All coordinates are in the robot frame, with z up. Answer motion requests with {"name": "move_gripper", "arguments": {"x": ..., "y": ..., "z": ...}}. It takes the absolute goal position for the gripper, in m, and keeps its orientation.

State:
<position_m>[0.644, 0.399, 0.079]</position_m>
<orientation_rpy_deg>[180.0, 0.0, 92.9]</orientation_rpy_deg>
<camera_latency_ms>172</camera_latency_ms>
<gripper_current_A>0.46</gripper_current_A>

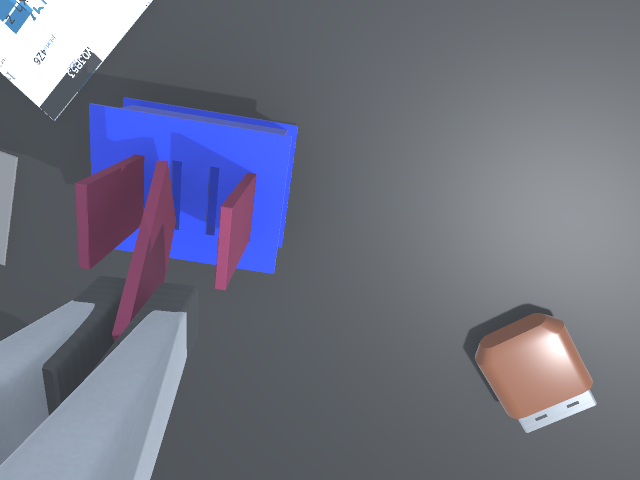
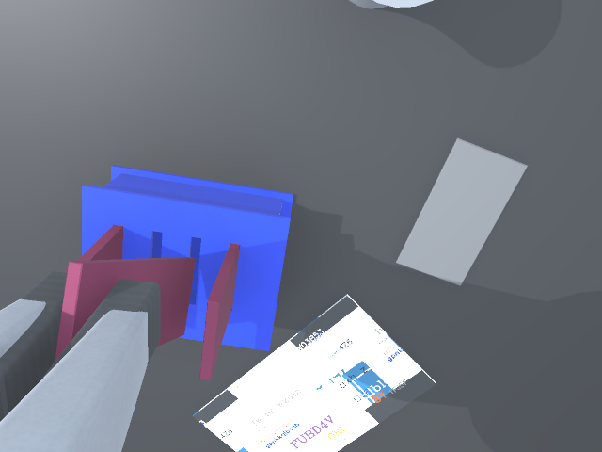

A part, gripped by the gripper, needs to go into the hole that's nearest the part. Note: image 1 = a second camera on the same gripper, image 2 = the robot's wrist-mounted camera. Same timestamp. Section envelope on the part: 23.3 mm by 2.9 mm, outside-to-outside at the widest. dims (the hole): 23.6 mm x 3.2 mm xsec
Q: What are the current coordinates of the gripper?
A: [0.644, 0.399, 0.079]
